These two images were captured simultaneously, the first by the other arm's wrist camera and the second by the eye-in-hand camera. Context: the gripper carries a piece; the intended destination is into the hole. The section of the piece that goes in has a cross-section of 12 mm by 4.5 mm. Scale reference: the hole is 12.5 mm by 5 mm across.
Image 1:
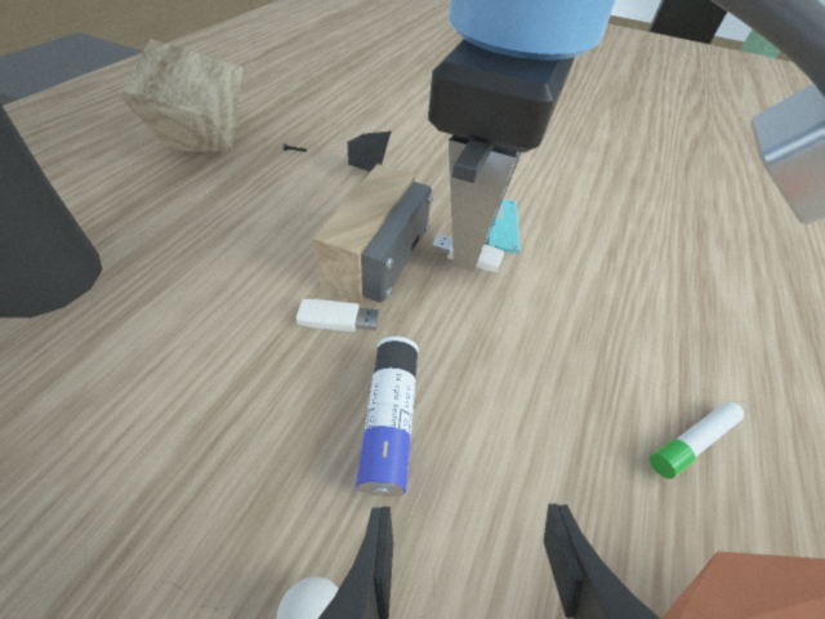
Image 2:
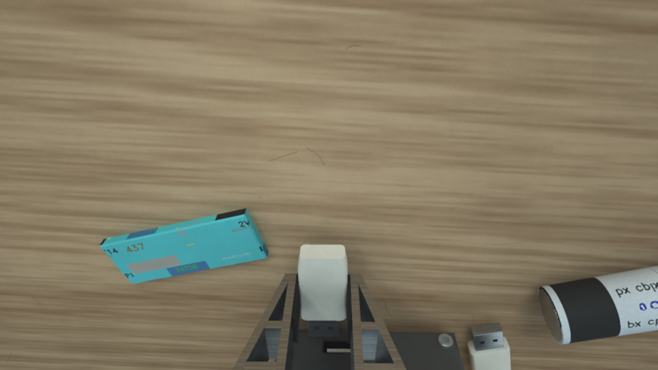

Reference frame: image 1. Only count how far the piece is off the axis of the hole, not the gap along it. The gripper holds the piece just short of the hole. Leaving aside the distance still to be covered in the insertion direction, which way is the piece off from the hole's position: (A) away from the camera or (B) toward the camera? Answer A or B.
A
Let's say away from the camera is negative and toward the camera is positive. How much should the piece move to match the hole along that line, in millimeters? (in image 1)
+4.0 mm
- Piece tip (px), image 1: (434, 241)
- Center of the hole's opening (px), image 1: (415, 242)
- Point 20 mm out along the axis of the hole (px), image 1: (444, 251)
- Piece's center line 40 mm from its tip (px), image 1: (494, 260)
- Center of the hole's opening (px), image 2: (338, 347)
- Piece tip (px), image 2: (324, 331)
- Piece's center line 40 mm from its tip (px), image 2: (322, 260)
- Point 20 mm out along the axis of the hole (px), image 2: (339, 317)
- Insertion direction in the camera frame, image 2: [0.00, 0.82, 0.58]
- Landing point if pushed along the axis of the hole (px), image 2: (324, 348)
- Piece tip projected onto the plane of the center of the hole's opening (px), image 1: (418, 236)
